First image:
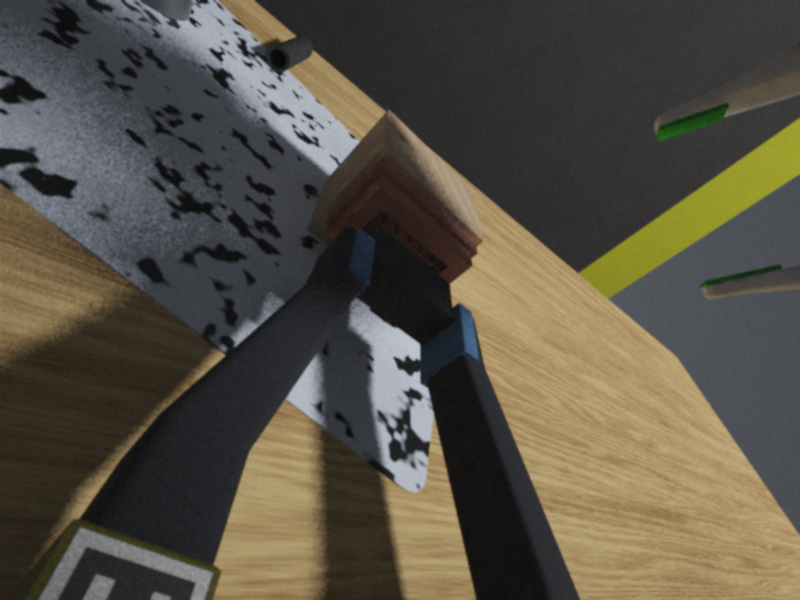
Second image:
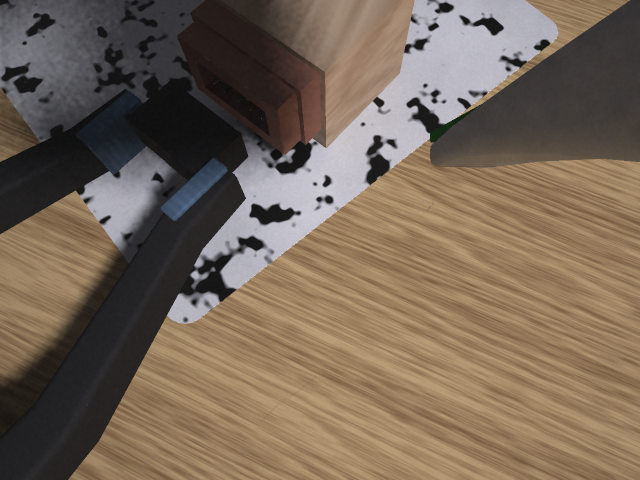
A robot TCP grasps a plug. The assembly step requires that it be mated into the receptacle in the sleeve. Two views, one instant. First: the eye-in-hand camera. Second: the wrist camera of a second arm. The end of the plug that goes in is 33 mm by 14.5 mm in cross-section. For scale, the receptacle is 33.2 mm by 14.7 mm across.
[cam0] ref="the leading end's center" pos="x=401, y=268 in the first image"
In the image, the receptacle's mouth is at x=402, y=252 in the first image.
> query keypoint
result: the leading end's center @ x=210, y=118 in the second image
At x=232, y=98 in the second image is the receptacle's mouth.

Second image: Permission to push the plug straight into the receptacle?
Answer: Yes. It's lined up and straight, so guide it straight in.
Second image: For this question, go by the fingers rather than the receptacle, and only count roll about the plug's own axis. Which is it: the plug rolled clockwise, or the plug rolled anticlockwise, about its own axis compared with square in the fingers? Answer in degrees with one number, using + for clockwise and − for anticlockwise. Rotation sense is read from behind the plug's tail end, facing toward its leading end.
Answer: +3
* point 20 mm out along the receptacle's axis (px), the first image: x=400, y=283
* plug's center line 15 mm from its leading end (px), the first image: x=400, y=294
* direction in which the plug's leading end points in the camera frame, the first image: [0.02, -0.61, 0.79]
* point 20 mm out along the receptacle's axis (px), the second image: x=191, y=136
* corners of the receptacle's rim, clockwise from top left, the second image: x=194, y=59, x=264, y=111, x=270, y=136, x=204, y=87
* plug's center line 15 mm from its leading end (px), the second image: x=179, y=147
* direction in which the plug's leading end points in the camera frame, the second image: [0.65, -0.71, 0.26]
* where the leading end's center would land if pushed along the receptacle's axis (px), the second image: x=233, y=98
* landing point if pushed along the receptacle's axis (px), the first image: x=402, y=252
